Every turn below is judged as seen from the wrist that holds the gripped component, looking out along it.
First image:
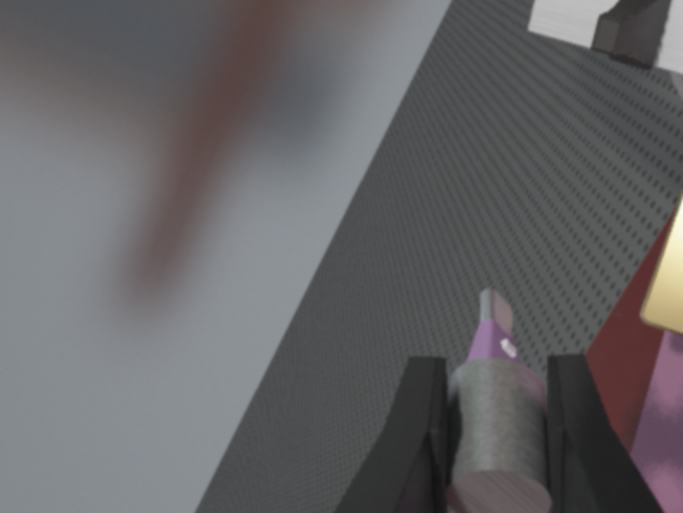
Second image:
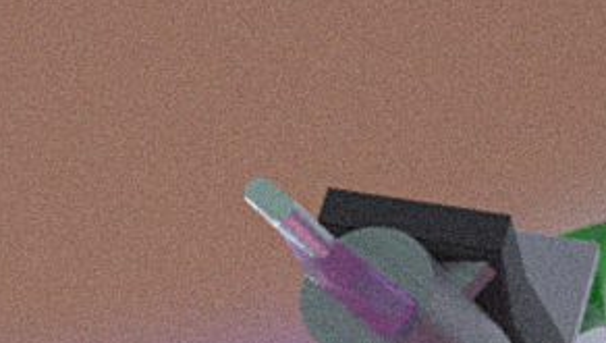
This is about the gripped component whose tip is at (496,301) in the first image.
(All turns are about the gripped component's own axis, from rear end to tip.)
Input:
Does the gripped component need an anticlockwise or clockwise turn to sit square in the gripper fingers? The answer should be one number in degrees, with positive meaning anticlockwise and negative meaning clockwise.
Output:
-30.5
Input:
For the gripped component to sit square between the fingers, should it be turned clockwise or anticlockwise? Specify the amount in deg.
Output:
clockwise, 30.5°
